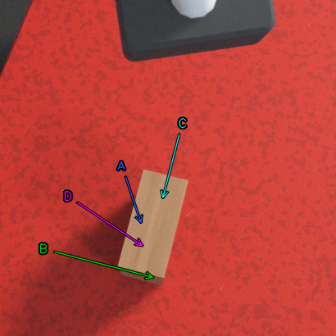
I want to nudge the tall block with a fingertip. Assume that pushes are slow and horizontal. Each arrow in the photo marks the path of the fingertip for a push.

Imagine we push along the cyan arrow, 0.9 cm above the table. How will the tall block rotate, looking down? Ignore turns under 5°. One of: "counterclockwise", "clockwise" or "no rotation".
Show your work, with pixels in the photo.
The push goes from (179, 134) to (162, 197).
In the photo, it goes mostly down.
The center of mass is at (153, 230). Projected to the push's height, it's at (153, 235).
The push's line passes through the center of mass.
Pushing down, through the center of mass, slides it with almost no turn.
Answer: no rotation
